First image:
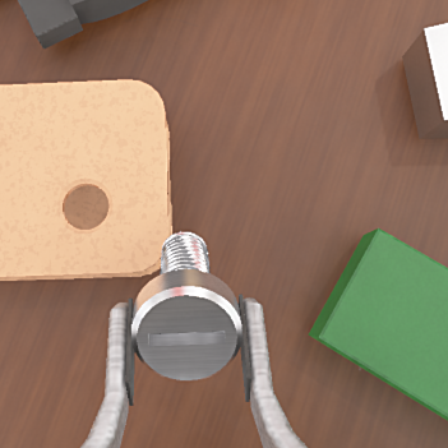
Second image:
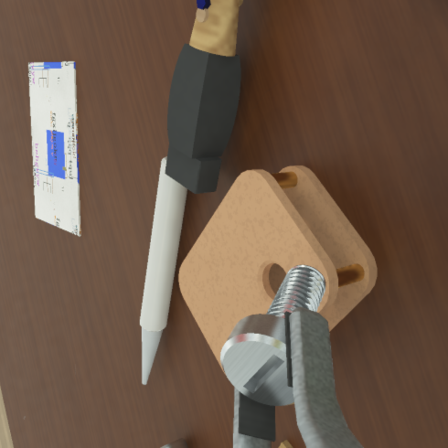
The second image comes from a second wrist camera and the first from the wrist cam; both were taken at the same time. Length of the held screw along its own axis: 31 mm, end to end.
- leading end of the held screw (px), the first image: (184, 251)
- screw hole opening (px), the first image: (84, 205)
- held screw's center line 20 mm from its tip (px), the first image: (185, 303)
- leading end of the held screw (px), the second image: (306, 280)
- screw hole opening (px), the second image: (272, 282)
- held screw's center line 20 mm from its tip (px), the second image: (280, 337)
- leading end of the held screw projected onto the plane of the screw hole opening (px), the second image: (341, 270)
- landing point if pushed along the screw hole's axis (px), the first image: (185, 256)

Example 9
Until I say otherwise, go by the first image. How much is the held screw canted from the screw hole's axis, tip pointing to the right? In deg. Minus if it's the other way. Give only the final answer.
-2

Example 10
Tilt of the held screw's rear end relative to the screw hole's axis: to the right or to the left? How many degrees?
right, 2°

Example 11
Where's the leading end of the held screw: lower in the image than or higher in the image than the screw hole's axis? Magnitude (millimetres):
lower, 11.7 mm

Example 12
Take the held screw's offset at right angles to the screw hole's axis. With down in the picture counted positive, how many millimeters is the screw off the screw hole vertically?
11.7 mm

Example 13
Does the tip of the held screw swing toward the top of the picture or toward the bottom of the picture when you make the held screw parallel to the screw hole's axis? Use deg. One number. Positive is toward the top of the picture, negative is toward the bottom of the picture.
-33

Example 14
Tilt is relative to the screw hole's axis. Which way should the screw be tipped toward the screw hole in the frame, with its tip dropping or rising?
dropping
